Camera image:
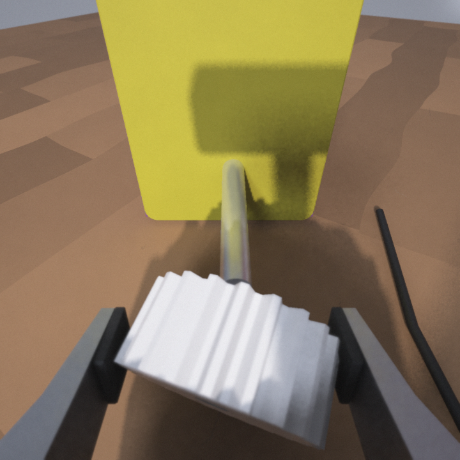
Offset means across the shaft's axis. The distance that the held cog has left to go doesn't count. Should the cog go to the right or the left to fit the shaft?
It should go to the left.
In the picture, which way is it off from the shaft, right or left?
right
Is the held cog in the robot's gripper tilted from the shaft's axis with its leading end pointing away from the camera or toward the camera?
toward
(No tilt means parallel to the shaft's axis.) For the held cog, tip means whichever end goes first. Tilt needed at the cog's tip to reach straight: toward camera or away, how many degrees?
Away, 14°
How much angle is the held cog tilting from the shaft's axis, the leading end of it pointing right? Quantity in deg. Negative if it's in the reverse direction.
20
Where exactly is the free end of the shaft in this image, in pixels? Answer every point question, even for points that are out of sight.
(235, 288)
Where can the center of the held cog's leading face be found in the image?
(242, 320)
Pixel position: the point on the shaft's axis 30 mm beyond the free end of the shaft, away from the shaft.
(238, 405)
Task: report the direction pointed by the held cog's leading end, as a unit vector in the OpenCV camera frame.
[0.34, -0.80, 0.50]
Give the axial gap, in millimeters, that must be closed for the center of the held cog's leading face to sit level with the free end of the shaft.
10.3 mm
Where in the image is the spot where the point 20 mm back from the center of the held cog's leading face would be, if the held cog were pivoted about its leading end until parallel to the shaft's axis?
(245, 405)
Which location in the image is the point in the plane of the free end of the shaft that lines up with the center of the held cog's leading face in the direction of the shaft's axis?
(240, 288)
